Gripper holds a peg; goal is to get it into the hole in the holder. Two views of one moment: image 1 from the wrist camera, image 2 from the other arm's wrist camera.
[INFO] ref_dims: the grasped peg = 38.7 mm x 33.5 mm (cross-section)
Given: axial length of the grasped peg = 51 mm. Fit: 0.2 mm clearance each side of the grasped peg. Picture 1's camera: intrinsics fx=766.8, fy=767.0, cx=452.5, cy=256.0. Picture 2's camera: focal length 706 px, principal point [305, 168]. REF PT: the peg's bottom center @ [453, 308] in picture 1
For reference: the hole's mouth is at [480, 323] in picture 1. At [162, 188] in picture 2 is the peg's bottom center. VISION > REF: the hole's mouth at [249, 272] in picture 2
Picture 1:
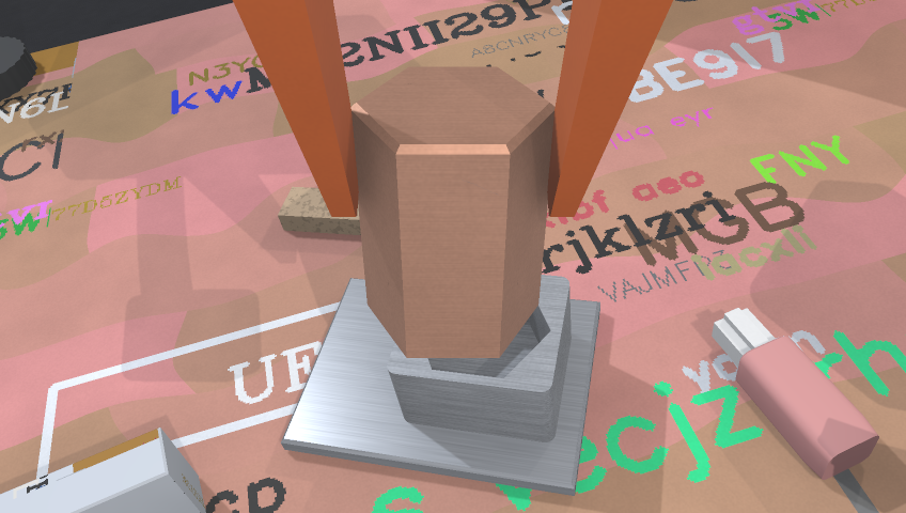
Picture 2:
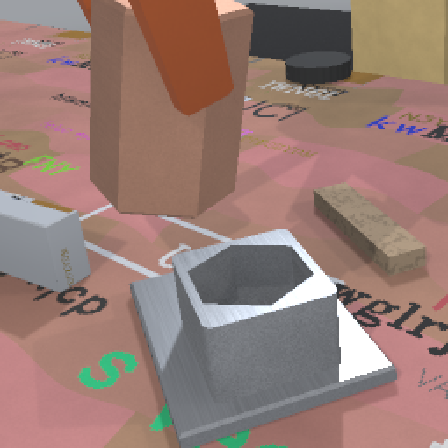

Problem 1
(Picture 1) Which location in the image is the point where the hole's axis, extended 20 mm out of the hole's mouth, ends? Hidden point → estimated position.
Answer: [472, 275]
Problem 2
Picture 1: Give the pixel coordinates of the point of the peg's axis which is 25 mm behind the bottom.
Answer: [453, 218]
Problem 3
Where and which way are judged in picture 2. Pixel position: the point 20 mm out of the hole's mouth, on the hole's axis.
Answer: [243, 213]
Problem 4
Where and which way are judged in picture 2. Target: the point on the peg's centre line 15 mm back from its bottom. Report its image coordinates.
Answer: [166, 137]
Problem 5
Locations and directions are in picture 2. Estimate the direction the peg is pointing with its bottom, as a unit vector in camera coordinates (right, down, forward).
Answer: [-0.13, 0.91, 0.40]
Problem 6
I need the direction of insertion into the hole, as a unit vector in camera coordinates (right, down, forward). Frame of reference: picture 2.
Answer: [0.07, 0.92, 0.39]
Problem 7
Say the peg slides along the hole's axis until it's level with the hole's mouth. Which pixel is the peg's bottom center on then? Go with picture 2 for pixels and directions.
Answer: [179, 294]
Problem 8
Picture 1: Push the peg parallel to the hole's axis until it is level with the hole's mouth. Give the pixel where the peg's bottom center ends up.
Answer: [470, 390]
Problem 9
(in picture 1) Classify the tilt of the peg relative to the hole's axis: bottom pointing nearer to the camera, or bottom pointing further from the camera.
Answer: nearer
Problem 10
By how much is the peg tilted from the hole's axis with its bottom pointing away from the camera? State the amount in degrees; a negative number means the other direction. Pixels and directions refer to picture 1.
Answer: -8
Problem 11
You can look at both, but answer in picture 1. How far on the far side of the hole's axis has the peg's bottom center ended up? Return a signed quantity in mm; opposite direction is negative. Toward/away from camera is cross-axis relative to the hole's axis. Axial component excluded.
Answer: -21
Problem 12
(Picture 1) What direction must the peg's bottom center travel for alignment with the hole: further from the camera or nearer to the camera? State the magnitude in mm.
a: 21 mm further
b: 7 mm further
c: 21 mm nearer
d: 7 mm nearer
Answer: a
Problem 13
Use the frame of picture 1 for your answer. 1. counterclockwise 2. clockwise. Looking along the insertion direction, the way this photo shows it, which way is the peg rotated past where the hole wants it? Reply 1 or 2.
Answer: 1
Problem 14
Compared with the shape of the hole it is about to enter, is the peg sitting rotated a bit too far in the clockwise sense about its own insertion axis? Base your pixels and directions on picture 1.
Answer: No
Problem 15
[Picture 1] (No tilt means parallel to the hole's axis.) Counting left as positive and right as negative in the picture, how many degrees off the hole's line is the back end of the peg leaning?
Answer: -9°
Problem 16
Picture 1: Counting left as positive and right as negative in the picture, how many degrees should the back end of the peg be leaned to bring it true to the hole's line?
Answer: 9°
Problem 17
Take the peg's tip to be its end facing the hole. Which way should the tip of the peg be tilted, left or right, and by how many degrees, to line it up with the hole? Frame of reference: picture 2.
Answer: Right, 11 degrees
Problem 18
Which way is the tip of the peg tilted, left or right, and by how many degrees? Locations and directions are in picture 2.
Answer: Left, 11 degrees
